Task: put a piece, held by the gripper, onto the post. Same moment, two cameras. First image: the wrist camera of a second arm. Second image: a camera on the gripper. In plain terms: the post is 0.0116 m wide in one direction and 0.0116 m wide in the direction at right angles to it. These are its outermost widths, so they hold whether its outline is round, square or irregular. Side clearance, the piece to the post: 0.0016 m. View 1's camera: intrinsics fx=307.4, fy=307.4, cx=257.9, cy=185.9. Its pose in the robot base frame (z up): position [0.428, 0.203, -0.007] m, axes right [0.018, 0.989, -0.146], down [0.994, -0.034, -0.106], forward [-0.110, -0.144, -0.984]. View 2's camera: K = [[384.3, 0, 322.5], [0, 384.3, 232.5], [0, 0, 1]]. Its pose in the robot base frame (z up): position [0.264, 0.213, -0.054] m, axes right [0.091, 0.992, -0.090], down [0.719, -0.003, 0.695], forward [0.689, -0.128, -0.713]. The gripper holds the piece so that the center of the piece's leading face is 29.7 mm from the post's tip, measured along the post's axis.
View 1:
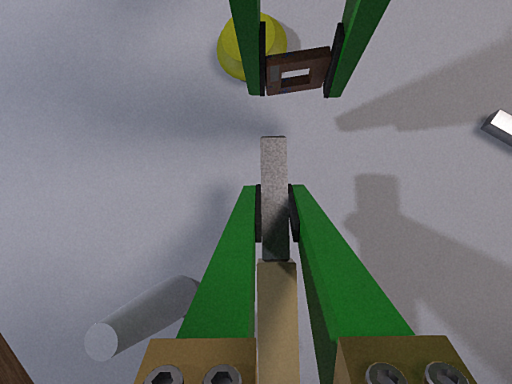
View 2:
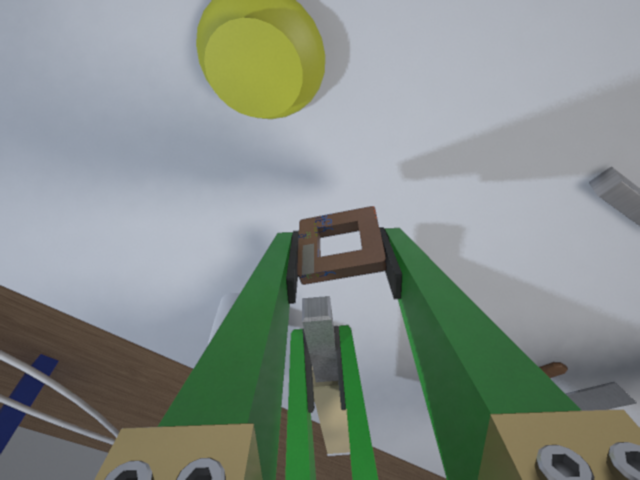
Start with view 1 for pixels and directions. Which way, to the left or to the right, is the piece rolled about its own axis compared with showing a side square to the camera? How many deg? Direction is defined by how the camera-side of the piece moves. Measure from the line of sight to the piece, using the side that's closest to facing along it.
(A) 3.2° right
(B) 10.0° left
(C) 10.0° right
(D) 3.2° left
C
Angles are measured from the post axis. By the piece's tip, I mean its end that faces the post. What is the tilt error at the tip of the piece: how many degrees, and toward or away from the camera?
1.8° toward the camera
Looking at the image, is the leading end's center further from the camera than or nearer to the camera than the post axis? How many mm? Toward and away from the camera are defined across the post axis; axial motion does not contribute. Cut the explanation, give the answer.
3.3 mm further
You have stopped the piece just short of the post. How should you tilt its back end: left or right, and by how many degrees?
Right, 7.7°
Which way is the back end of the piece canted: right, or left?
It's canted left.
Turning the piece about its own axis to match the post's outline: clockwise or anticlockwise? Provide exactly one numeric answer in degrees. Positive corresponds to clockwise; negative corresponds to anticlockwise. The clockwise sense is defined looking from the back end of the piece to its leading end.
-0.9
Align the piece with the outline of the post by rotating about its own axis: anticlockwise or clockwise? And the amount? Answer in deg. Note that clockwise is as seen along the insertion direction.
0.9° anticlockwise
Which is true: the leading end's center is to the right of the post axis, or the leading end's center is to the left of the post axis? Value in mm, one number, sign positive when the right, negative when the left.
11.8
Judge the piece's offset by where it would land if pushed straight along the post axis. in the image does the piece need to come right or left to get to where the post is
left
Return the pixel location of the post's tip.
(272, 138)
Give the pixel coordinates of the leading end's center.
(296, 78)
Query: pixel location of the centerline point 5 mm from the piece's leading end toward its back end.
(294, 68)
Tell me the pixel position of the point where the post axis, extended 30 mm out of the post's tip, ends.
(271, 76)
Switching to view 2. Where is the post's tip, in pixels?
(316, 306)
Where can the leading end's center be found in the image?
(341, 248)
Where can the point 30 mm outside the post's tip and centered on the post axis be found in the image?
(307, 255)
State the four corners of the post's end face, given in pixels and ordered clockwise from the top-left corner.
(304, 298), (327, 296), (328, 315), (304, 317)
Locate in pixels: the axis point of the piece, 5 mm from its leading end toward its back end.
(338, 238)
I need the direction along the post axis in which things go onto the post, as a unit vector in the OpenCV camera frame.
[0.09, 0.72, 0.68]
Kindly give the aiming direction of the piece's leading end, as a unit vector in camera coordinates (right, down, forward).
[0.22, 0.73, 0.64]
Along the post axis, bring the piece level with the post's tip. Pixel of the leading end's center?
(345, 299)
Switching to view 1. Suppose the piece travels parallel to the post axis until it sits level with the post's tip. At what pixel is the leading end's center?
(298, 139)
